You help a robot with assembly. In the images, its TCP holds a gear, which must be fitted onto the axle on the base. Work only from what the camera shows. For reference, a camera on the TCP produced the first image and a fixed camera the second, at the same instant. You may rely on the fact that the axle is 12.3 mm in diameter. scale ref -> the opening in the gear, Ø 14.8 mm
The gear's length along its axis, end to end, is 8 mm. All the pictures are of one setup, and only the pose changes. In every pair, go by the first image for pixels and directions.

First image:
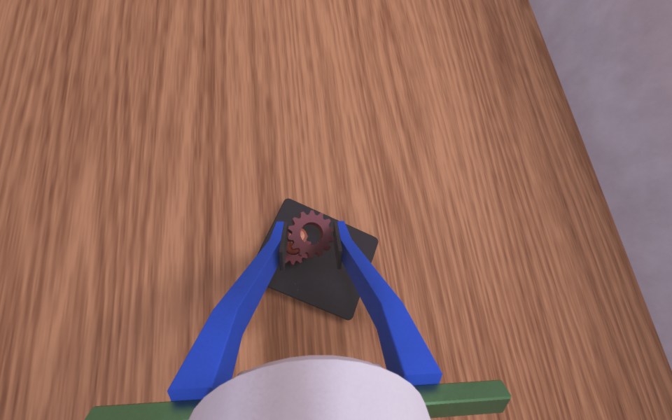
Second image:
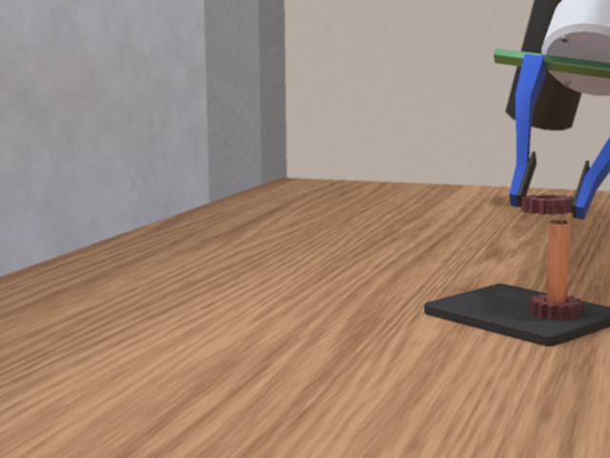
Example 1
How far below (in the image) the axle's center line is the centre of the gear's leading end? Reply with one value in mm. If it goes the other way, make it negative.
0.3
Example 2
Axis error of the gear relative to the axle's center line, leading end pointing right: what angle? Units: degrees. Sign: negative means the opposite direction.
-2
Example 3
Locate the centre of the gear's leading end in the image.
(309, 235)
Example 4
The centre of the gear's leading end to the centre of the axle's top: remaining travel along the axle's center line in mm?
4.2 mm

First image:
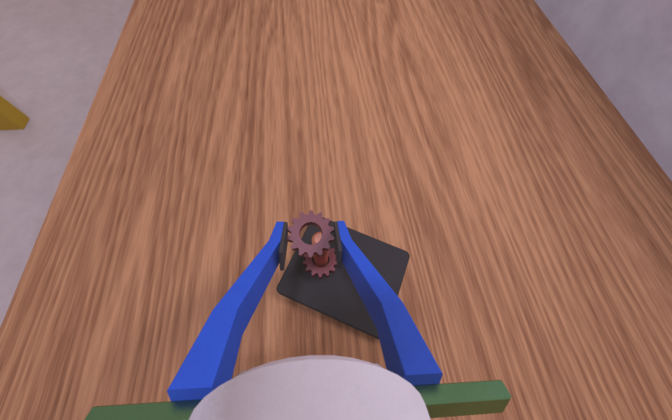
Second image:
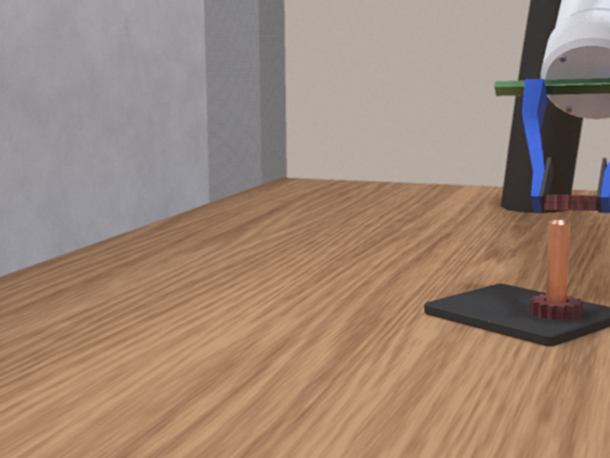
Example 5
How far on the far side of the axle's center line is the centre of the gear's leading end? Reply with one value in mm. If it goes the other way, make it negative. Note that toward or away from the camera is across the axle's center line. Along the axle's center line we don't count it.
0.7
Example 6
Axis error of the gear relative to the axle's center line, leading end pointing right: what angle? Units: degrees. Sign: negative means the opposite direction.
-2
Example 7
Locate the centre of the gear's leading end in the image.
(310, 235)
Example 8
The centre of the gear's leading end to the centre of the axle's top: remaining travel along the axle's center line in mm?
6.0 mm
